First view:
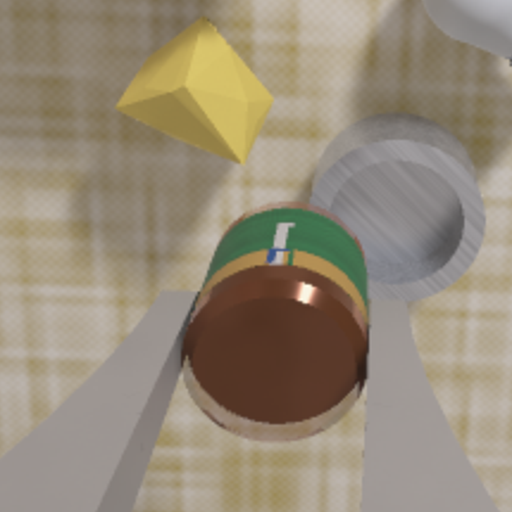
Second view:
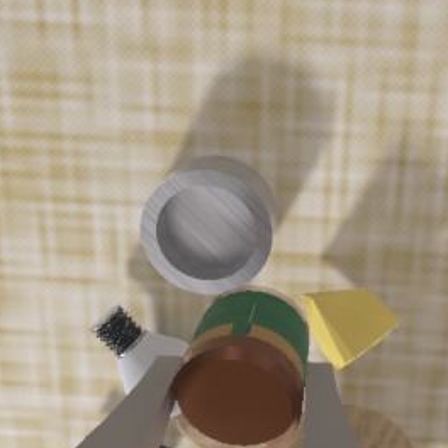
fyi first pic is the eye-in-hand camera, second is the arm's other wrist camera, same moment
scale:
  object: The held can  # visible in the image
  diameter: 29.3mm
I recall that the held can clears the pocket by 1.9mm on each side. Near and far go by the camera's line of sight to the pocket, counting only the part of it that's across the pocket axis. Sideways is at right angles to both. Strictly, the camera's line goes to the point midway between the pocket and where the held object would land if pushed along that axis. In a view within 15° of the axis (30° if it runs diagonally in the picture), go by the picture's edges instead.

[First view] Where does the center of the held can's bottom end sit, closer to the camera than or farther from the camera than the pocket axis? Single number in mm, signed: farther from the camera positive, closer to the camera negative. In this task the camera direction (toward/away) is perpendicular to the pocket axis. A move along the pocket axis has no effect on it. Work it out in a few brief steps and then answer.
The first view: leading end at [290, 268], pocket at [396, 223]
The second view: leading end at [255, 331], pocket at [206, 234]
Let g be the gap along the axis, d the offset away from the first view's camera, and s the offset to the right in the first view
s ≈ -21.9 mm
In the first view it looks 7.7 mm out along the axis: 0.43 g + 0.9 d + 0.11 s = 7.7
In the second view it looks 16.7 mm out along the axis: 0.38 g - 0.83 d + 0.4 s = 16.7
Solving: g = 44.8 mm, d = -10.2 mm
So: -10.2
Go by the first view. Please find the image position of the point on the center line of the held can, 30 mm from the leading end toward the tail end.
[276, 355]
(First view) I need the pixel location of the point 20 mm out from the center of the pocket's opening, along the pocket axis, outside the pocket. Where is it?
[397, 262]
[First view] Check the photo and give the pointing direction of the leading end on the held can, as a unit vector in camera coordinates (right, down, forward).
[-0.04, -0.27, 0.96]
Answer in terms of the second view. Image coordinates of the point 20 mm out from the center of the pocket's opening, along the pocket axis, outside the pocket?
[193, 256]
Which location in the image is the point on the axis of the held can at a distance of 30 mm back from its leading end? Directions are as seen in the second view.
[237, 399]
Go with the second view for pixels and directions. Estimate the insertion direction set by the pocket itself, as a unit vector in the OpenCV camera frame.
[0.01, -0.30, 0.95]
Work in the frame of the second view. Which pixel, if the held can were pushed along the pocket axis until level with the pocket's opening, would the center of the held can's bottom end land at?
[270, 267]
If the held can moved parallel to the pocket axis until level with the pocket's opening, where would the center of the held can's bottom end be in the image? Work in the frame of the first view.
[308, 179]
